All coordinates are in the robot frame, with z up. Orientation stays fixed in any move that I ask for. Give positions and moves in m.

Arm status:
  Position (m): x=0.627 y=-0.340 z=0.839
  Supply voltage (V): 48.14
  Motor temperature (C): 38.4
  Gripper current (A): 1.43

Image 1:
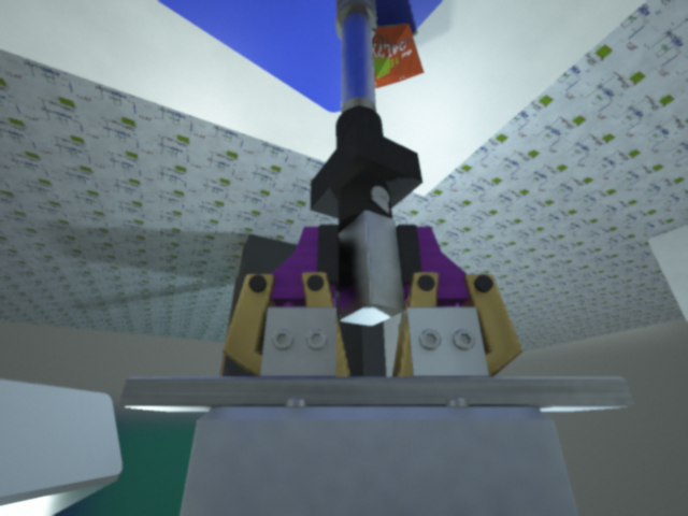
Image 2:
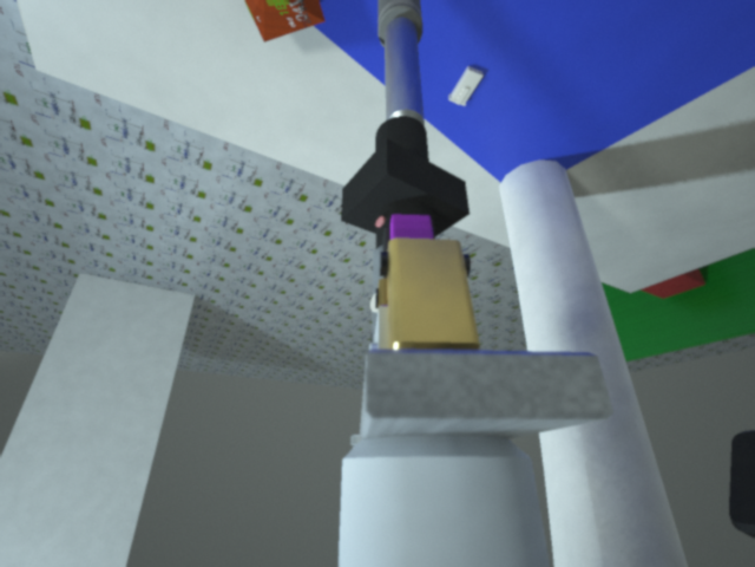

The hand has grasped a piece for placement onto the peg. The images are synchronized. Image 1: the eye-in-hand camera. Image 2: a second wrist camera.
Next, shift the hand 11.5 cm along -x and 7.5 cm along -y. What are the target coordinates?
x=0.512 y=-0.415 z=0.839

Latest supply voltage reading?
48.14 V
